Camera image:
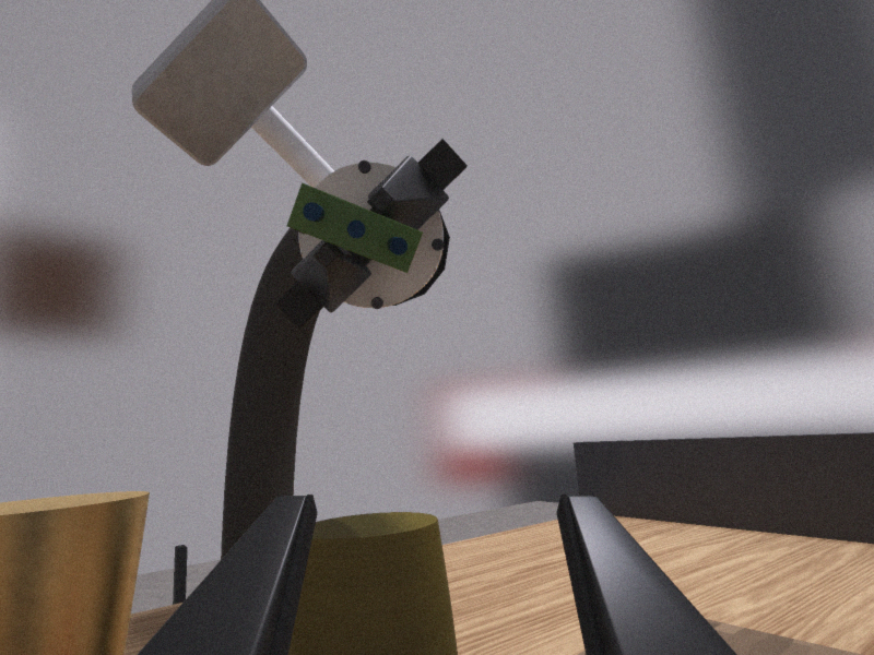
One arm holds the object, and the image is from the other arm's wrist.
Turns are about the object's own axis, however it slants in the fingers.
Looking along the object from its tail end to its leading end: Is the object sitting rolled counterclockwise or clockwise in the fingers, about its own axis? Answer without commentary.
clockwise
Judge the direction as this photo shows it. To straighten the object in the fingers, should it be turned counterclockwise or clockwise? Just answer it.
clockwise
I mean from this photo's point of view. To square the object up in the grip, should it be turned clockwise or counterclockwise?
clockwise
